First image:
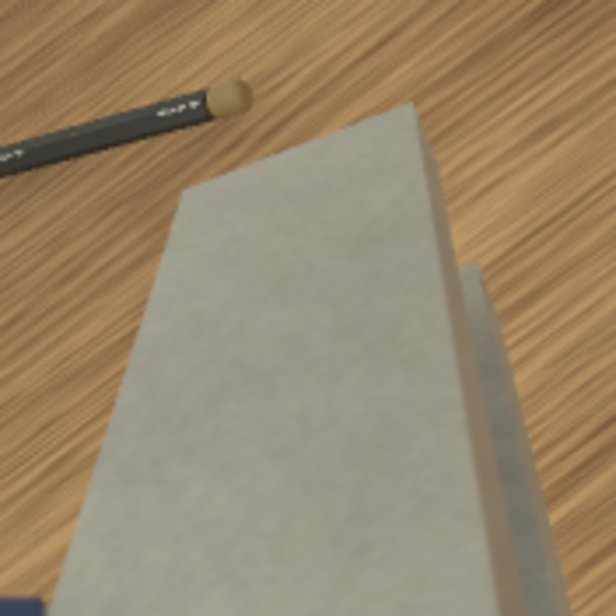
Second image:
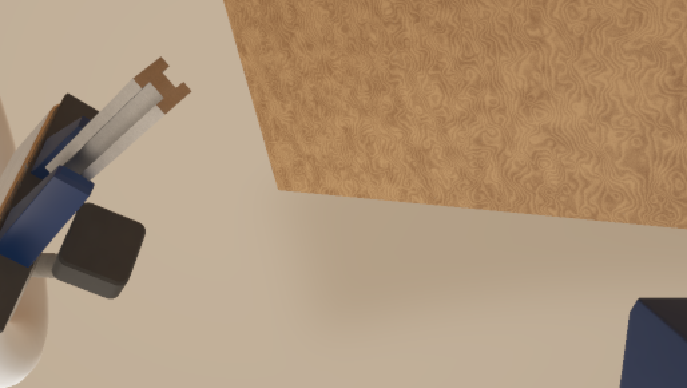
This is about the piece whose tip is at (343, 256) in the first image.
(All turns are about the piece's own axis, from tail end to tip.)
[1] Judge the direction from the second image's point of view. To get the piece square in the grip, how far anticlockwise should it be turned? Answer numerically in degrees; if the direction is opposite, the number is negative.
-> 22
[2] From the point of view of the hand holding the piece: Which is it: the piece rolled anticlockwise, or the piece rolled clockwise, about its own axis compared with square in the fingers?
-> Anticlockwise
